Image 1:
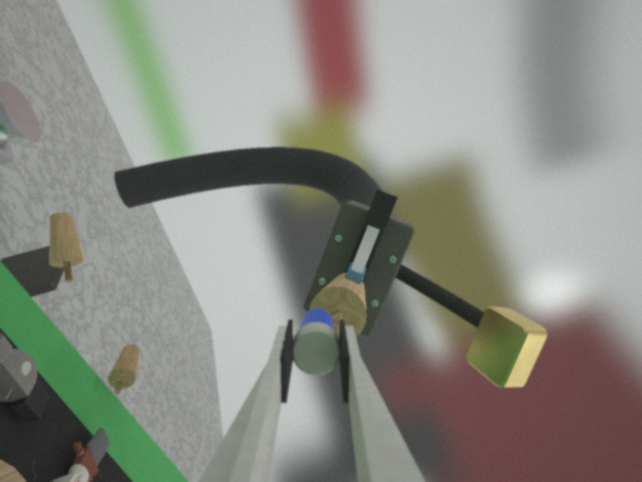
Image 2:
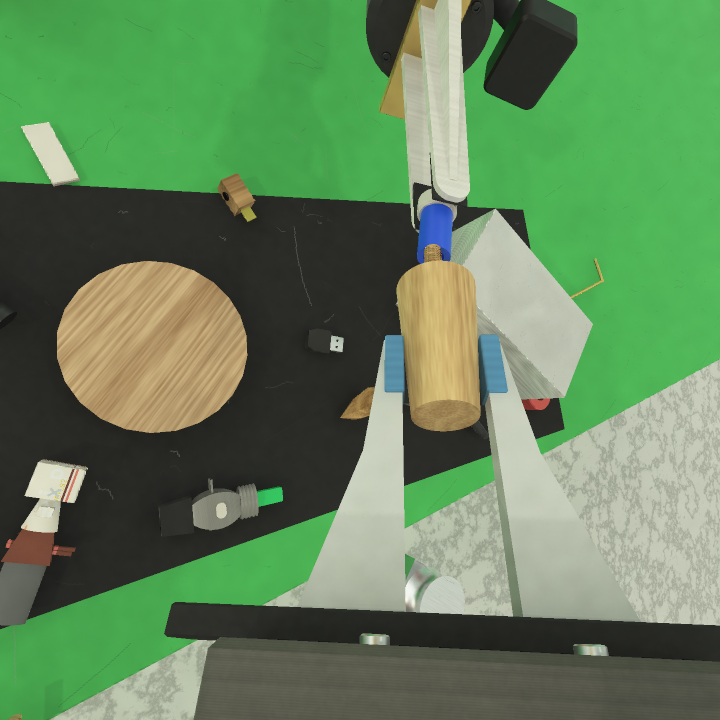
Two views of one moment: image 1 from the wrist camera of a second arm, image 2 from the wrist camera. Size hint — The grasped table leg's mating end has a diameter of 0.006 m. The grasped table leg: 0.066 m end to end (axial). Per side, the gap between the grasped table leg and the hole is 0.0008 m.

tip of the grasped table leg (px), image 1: [331, 330]
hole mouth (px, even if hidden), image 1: [316, 324]
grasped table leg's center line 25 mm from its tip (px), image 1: [339, 310]
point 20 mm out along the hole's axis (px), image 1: [317, 310]
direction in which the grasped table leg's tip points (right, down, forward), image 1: [-0.18, 0.12, -0.98]
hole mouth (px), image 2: [433, 257]
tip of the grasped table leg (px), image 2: [432, 249]
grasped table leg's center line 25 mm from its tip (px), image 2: [436, 302]
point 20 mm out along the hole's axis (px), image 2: [430, 302]
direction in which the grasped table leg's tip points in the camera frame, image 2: [0.04, -0.82, 0.57]
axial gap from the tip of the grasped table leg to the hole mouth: 1.9 mm
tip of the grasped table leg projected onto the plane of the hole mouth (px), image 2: [432, 245]
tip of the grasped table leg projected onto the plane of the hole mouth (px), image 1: [331, 331]
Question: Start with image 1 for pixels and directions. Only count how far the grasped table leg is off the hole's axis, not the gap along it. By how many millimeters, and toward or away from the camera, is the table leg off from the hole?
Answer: 3.2 mm away from the camera.
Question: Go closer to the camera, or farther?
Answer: Closer.
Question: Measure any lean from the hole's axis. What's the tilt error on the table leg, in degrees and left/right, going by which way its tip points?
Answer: 10° left
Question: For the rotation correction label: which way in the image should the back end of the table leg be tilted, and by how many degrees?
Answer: Left, 10°
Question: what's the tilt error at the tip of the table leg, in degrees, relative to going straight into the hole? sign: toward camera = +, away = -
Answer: -2°
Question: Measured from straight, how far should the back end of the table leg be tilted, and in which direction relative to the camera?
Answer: 2°, away from the camera
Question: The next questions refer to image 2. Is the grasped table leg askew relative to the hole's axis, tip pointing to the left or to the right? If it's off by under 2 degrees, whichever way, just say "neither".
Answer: left
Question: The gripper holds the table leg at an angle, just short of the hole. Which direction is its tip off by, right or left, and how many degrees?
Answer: Left, 6 degrees
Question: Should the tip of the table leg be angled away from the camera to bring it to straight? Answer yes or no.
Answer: no
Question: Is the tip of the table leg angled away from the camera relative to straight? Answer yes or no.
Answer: yes
